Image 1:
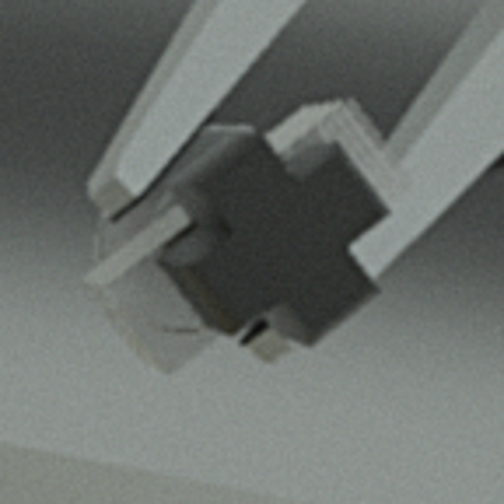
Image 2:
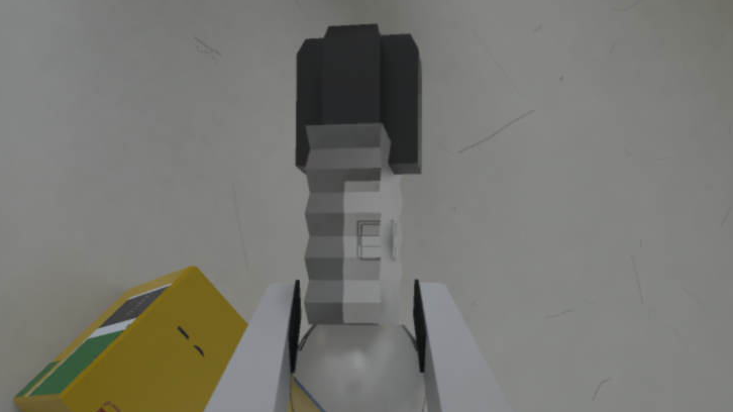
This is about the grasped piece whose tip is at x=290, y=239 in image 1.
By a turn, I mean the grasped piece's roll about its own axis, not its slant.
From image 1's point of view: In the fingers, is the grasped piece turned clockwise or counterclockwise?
Clockwise

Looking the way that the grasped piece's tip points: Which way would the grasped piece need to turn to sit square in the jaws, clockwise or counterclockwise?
Clockwise

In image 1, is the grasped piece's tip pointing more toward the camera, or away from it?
Toward

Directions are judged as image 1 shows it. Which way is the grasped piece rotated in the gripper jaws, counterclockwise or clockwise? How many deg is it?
Clockwise, 8.9°

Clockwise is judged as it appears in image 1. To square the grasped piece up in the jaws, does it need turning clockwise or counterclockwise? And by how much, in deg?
Counterclockwise, 8.9°
